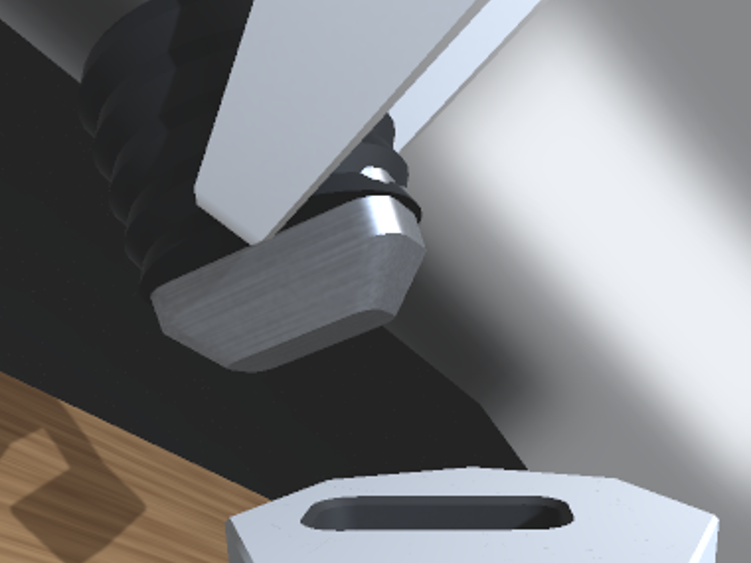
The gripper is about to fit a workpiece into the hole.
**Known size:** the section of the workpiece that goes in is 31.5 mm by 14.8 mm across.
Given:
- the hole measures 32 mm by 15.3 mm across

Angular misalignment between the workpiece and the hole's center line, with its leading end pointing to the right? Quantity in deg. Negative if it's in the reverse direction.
16

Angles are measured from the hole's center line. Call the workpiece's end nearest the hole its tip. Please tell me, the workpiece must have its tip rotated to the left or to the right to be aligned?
To the left.

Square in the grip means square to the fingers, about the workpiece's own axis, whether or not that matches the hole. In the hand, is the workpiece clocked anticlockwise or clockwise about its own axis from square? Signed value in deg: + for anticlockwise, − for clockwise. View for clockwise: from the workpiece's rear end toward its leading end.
-9

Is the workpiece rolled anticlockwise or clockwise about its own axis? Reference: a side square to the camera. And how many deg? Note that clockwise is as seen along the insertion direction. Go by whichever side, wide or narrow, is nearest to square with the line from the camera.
22 deg clockwise

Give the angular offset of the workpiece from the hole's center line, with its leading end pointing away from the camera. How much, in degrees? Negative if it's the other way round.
-16

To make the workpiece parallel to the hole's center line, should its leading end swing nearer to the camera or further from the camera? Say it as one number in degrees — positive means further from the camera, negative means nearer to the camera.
16

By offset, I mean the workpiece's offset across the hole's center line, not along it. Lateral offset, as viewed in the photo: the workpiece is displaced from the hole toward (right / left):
Left

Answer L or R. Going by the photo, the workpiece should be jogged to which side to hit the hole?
R

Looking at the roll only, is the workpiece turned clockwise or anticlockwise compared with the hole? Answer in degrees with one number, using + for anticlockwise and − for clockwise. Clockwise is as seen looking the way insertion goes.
-13
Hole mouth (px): (438, 511)
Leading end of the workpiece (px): (311, 342)
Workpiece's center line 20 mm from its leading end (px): (256, 175)
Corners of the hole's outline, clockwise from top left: (323, 498), (557, 496), (570, 527), (302, 528)

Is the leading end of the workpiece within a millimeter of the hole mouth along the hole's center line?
No
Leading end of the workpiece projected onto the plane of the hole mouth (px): (323, 514)
